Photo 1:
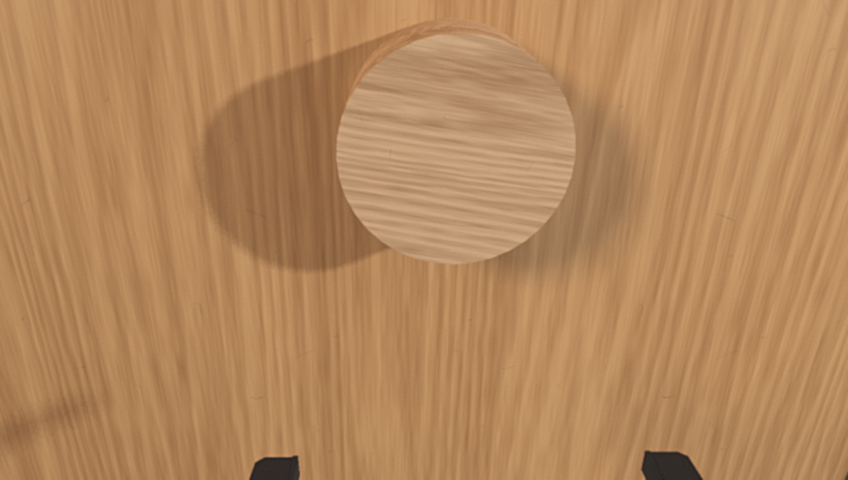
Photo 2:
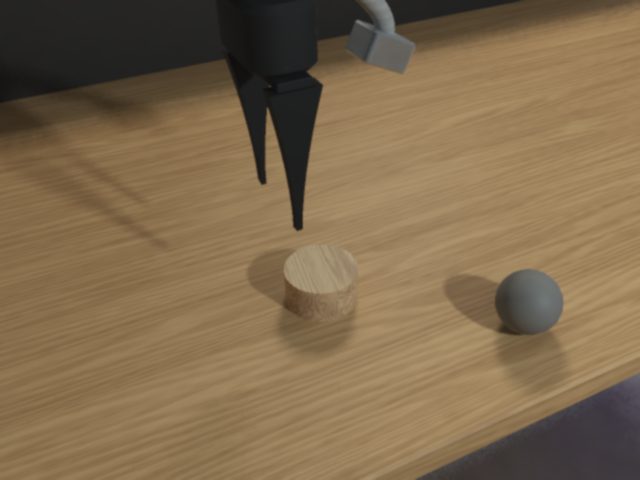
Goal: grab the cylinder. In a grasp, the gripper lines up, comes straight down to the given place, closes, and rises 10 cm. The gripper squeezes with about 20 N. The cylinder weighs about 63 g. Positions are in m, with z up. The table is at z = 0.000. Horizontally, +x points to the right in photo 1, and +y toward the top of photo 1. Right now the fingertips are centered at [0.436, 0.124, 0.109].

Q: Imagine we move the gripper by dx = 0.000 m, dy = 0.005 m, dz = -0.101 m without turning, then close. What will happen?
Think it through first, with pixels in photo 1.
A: Open fingertips: [344, 217] and [538, 217]
Their height above the table: 0.008 m
Way in: clear.
The fingers overlap it by 0.025 m from their tips.
They only catch its edge, so the first finger pushes it aside.
Answer: A finger catches its edge, and pushes it aside.
